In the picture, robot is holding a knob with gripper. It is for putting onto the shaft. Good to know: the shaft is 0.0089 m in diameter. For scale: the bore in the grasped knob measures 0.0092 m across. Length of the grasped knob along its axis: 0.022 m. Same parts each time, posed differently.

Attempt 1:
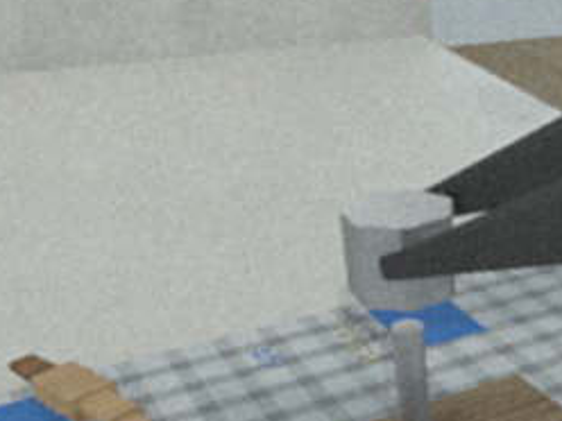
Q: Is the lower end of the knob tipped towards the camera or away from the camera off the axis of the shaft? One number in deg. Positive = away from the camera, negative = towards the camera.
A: 0
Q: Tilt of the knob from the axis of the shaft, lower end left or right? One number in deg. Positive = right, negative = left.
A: 0
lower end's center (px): (404, 288)
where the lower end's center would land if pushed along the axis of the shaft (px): (407, 326)

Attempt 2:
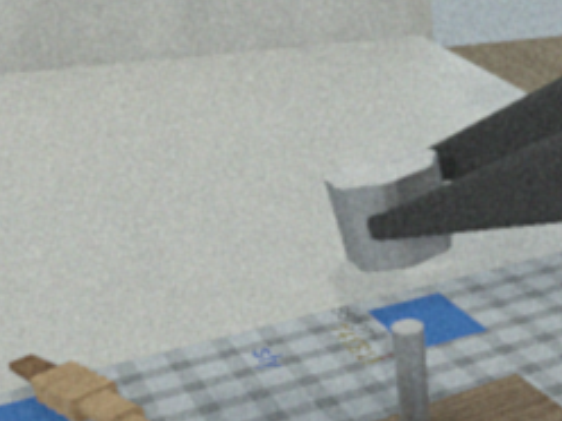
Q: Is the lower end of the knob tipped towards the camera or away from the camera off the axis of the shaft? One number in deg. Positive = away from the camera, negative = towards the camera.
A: -2
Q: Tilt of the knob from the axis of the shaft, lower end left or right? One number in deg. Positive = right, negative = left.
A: 9
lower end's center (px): (402, 249)
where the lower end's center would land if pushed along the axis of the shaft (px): (408, 321)

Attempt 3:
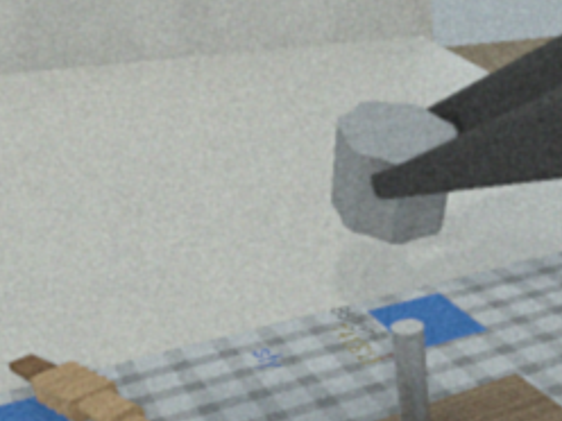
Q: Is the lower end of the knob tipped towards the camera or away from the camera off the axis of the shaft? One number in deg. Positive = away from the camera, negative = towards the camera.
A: 16
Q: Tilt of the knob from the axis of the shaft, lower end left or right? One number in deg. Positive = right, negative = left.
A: -10
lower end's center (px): (389, 209)
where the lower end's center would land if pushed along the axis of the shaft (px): (399, 325)

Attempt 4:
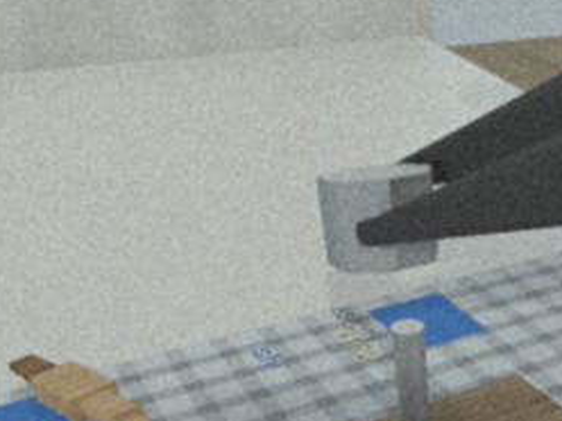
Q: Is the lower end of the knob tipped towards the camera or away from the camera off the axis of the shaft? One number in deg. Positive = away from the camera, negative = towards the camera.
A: -10
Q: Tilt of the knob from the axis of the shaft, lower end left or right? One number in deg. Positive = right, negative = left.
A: 1
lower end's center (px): (384, 259)
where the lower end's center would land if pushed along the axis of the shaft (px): (391, 331)

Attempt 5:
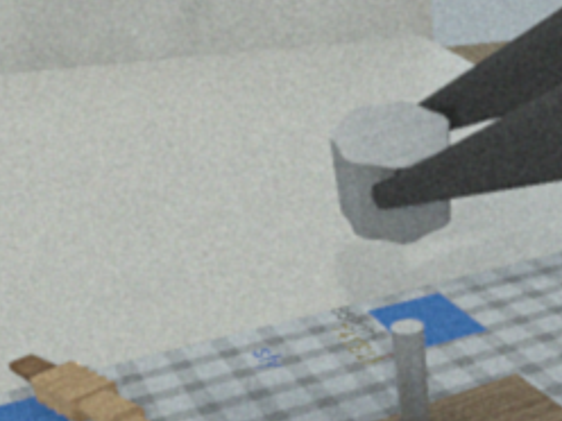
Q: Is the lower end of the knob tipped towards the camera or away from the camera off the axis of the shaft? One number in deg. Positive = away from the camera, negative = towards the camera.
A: 17
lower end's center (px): (398, 209)
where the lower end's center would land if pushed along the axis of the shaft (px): (407, 320)

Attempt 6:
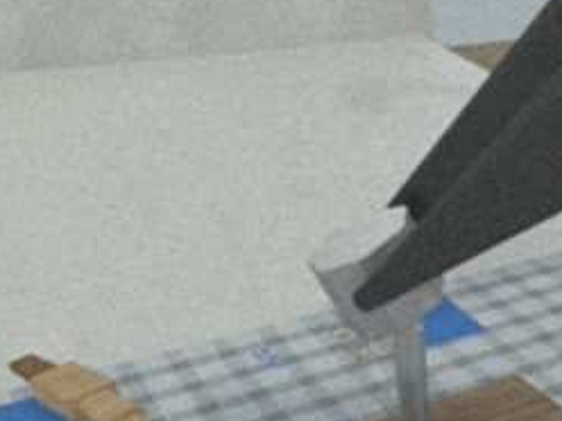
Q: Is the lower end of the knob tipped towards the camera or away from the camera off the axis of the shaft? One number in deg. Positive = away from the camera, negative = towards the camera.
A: 1
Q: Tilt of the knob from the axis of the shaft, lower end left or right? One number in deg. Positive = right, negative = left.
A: 23
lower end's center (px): (398, 307)
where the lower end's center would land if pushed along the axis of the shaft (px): (400, 330)

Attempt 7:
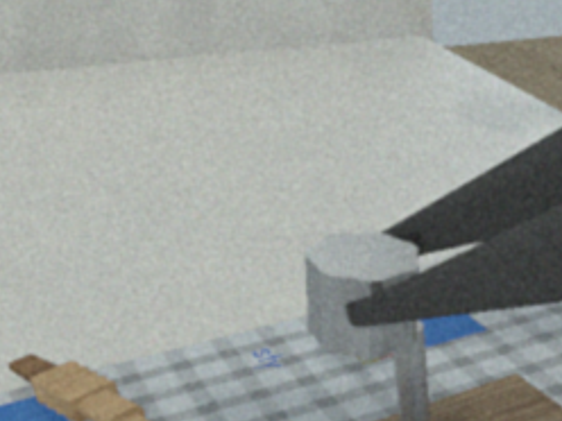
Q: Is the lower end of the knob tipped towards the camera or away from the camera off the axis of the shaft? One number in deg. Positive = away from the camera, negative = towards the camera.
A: 3
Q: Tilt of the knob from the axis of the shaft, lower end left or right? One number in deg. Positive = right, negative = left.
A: -6
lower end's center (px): (363, 331)
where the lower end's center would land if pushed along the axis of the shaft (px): (364, 337)

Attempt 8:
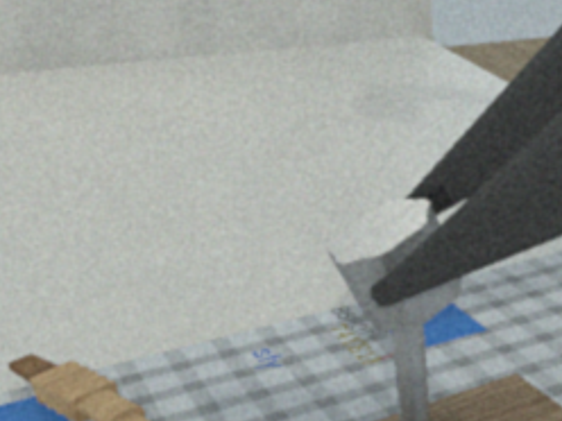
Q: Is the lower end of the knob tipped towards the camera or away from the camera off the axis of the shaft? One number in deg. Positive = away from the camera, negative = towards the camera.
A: 4
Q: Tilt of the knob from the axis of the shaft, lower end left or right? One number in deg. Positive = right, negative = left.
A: 21
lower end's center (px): (415, 298)
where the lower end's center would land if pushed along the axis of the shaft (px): (417, 326)
